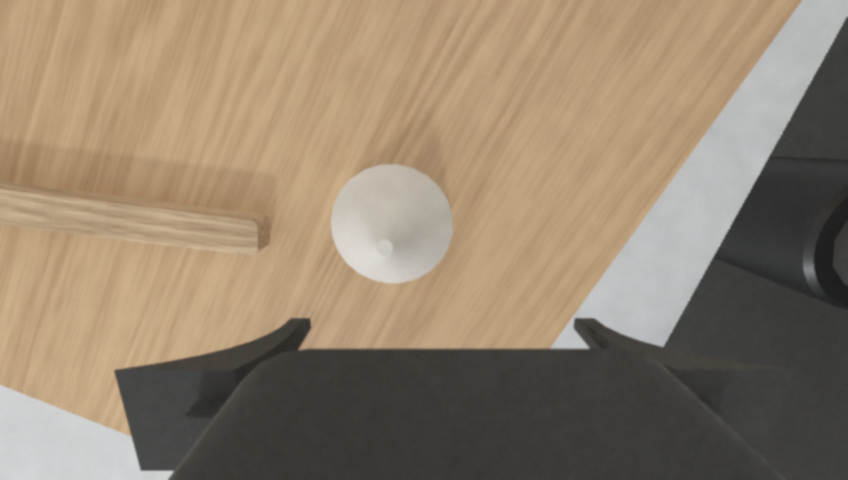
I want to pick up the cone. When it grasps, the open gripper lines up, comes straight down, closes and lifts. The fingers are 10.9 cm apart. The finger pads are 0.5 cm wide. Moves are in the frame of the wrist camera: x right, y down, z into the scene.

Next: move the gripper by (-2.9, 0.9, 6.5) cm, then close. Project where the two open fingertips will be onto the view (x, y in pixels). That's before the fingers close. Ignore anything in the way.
(297, 312) and (479, 312)

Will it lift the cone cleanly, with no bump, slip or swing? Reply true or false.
false
